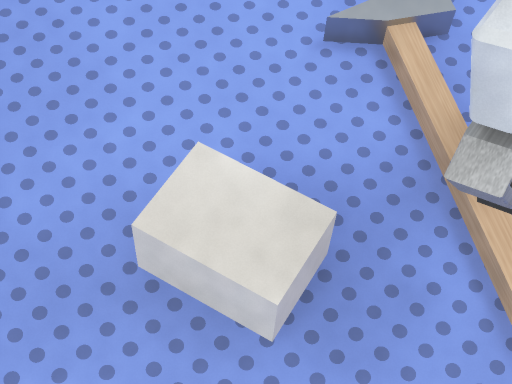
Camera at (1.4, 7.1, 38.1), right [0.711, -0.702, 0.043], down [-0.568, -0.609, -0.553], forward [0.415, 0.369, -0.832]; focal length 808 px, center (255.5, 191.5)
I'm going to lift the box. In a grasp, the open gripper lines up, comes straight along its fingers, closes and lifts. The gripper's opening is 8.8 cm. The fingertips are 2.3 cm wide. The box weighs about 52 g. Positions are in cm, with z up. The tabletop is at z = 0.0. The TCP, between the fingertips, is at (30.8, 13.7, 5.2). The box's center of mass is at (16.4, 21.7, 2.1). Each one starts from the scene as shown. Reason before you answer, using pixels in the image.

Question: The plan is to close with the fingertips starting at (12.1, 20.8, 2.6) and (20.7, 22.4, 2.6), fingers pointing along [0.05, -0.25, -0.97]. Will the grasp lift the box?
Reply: Open fingertips: (182, 300) and (283, 179)
Their height above the table: 2.6 cm
Way in: clear.
The fingers overlap it by 2.0 cm from their tips.
Width at the pads: 6.1 cm
Once gripped, the pads press on it about 5° from head-on.
Weight: about 52 g
Center of mass: (234, 239)
The pads can hold that.
Answer: Yes.

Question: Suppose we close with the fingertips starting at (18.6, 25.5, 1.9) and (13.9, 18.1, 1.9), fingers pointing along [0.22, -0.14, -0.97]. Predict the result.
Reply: Open fingertips: (215, 173) and (247, 319)
Their height above the table: 1.9 cm
Way in: a finger hits the box at (190, 151).
Answer: A finger hits the box on the way in.
